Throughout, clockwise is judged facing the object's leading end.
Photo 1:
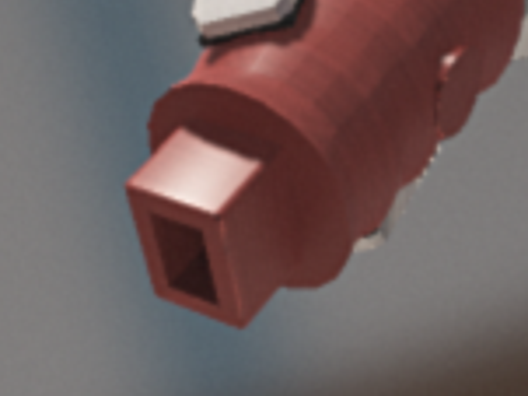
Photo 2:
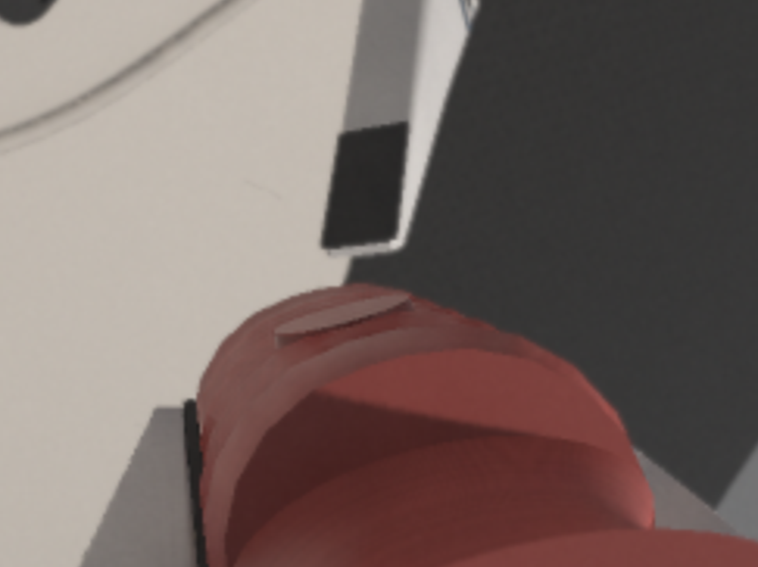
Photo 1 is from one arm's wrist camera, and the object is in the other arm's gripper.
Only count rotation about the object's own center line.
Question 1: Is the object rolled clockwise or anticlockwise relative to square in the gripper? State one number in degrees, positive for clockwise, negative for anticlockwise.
14
